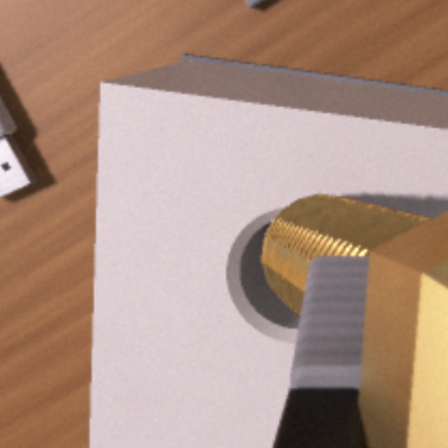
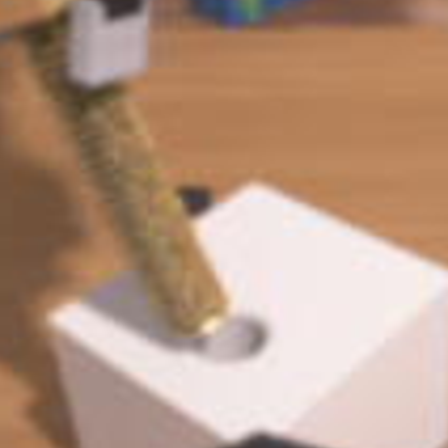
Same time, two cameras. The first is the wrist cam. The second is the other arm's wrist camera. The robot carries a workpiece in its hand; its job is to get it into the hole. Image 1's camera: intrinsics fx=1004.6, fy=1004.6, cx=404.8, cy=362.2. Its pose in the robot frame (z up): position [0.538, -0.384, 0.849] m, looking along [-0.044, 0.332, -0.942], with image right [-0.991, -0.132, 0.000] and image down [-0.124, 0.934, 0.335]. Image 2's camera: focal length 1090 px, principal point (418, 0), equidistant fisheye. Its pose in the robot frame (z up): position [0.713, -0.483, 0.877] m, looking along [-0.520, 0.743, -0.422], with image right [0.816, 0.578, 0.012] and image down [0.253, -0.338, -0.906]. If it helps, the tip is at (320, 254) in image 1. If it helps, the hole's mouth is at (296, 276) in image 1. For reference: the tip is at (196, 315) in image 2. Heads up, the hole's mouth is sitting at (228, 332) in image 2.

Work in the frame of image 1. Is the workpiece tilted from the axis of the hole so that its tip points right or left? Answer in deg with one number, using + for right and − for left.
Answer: -16
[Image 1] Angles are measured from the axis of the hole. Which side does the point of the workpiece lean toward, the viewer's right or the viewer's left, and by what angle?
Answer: The viewer's left, 16°
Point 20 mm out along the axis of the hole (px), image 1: (283, 309)
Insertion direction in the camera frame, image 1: [0.00, -0.34, 0.94]
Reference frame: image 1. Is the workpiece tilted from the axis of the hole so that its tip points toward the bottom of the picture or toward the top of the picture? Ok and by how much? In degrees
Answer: 7° down
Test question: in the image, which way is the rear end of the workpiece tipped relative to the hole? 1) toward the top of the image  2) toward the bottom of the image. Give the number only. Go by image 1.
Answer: 1
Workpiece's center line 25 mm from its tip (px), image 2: (157, 240)
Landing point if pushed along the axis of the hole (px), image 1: (324, 242)
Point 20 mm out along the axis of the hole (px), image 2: (221, 274)
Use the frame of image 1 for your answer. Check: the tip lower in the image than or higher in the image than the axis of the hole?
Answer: Higher
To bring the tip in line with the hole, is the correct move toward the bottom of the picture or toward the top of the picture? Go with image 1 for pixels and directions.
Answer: Down
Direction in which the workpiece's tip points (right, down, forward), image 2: [0.29, 0.88, 0.39]
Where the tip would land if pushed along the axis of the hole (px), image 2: (199, 338)
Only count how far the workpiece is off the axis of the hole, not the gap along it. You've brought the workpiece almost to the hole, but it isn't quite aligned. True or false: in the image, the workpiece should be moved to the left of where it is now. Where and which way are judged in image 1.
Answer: True
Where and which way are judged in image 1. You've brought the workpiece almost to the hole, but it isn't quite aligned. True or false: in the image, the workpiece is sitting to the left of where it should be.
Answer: False
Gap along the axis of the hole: 8.4 mm
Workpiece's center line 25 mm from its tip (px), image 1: (355, 272)
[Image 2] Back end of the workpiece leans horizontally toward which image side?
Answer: Left
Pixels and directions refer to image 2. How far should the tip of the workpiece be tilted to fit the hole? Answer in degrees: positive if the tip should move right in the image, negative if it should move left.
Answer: -17°
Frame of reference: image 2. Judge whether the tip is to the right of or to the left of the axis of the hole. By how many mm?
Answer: 7.8 mm left
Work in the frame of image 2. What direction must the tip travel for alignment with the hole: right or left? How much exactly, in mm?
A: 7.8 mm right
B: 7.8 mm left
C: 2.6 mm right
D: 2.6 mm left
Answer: A
